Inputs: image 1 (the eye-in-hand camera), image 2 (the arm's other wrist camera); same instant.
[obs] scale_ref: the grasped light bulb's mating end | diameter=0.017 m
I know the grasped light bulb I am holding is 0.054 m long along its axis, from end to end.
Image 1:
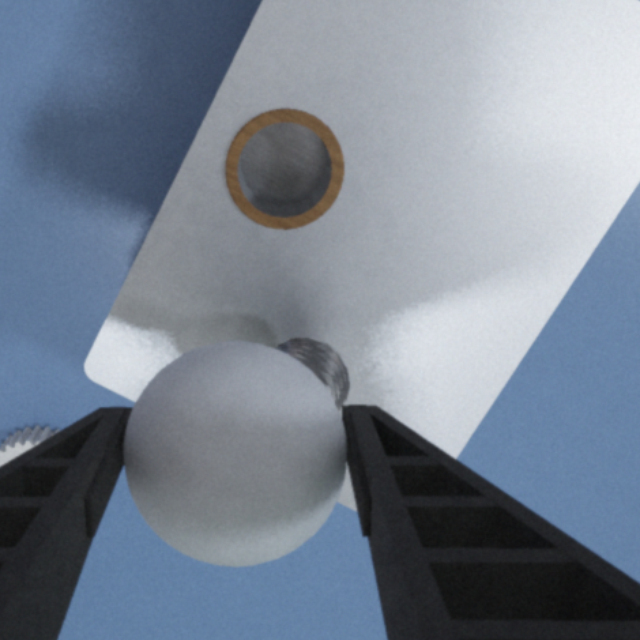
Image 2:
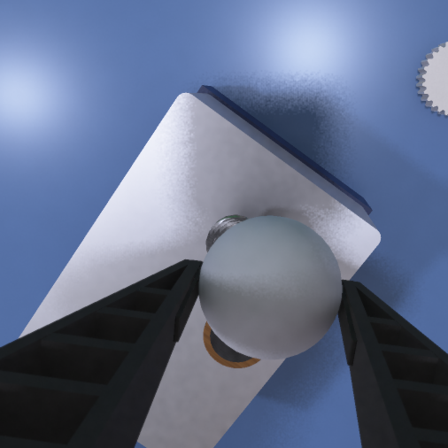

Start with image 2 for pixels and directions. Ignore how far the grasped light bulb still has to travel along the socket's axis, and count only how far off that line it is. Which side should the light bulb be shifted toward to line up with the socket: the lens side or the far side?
the far side
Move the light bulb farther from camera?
Yes
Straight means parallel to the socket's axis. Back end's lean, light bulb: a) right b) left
a
